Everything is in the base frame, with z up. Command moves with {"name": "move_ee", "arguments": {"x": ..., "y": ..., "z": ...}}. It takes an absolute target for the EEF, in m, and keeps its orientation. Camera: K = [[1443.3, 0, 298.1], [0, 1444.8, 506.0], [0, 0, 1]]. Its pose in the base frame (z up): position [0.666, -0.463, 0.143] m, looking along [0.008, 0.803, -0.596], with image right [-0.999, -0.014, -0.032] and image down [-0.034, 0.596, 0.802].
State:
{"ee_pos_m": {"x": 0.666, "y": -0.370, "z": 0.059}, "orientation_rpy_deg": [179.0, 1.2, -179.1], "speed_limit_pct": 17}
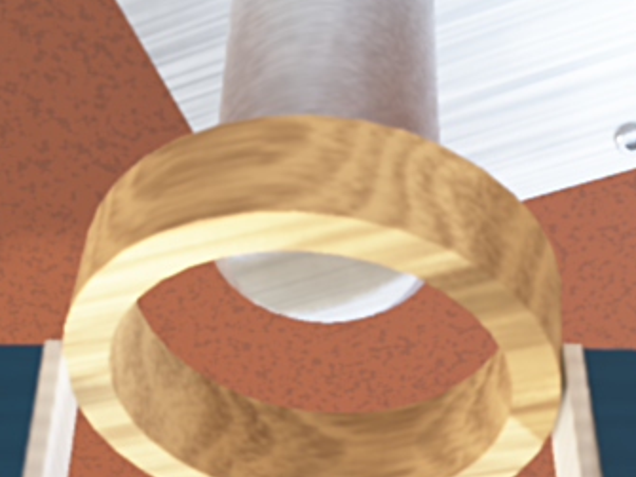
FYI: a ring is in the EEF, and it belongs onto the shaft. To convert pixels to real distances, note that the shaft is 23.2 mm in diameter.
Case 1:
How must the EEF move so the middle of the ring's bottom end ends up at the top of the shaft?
{"name": "move_ee", "arguments": {"x": 0.666, "y": -0.363, "z": 0.046}}
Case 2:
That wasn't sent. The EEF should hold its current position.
{"name": "move_ee", "arguments": {"x": 0.666, "y": -0.370, "z": 0.059}}
